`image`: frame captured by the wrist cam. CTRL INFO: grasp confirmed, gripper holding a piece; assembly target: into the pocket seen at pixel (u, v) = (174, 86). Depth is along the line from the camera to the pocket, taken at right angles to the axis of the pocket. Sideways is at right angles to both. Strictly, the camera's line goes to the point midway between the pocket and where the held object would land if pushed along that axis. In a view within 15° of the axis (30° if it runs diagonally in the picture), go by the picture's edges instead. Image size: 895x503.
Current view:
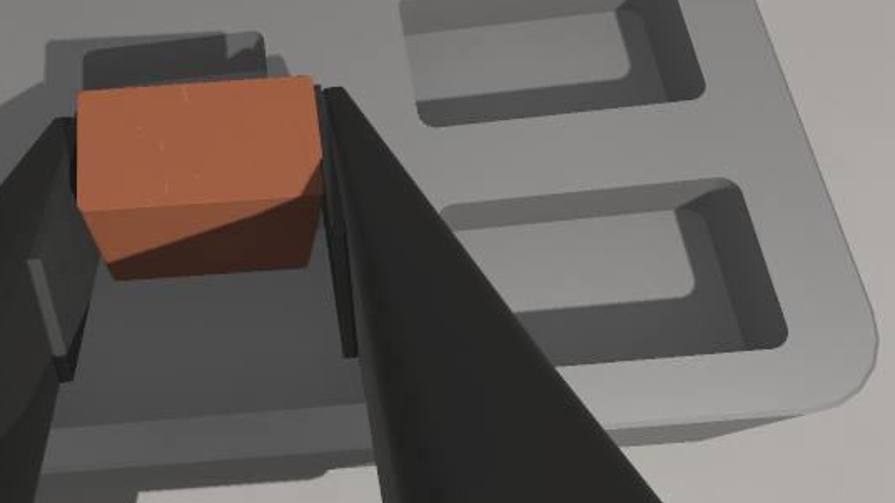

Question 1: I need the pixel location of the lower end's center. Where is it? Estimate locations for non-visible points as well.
(207, 223)
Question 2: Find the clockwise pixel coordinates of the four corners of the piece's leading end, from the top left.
(109, 181), (298, 168), (309, 268), (111, 281)
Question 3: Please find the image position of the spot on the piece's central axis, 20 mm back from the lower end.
(201, 173)
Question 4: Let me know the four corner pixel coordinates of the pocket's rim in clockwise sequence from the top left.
(82, 51), (263, 29), (272, 125), (82, 146)
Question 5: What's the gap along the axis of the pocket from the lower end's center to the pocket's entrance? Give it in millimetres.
2.6 mm
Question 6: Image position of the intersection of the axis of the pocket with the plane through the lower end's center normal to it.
(171, 79)
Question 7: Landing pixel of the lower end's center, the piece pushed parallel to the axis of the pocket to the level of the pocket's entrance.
(209, 228)
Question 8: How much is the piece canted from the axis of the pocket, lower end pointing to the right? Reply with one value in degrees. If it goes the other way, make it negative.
-5
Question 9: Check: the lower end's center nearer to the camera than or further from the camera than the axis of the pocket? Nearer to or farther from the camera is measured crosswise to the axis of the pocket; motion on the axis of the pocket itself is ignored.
Nearer
